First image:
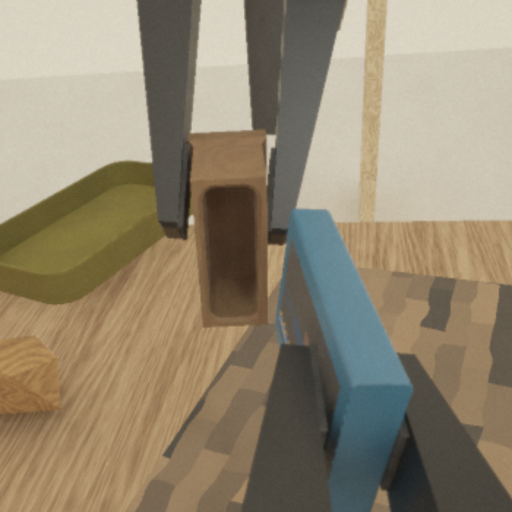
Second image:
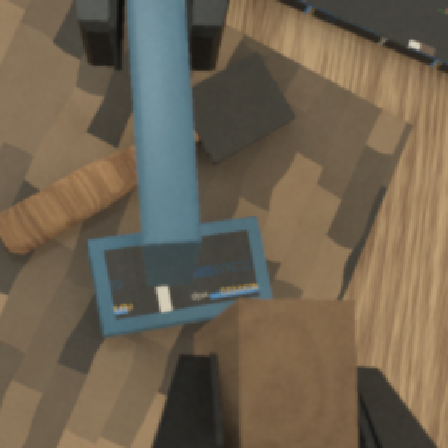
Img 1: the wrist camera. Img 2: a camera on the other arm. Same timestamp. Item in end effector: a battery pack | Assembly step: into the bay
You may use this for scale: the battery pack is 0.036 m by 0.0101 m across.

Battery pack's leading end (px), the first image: (300, 273)
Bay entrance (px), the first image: (232, 258)
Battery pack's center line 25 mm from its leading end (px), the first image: (318, 328)
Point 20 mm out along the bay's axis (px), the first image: (233, 297)
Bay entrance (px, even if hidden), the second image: (260, 320)
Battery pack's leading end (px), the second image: (170, 267)
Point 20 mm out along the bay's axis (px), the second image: (259, 219)
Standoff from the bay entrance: 10.0 mm
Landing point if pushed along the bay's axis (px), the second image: (170, 318)
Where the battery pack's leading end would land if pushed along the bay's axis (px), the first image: (297, 255)

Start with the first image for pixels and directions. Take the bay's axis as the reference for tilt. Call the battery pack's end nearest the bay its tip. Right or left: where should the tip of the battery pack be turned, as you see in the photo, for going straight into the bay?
right

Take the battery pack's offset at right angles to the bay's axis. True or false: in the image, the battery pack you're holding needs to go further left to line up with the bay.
True

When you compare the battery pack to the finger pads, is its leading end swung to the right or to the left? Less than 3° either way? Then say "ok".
Left

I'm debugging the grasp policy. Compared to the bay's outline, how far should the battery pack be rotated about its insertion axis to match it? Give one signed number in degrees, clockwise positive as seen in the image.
-6°

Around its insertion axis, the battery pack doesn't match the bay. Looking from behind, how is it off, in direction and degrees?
Clockwise by 6°
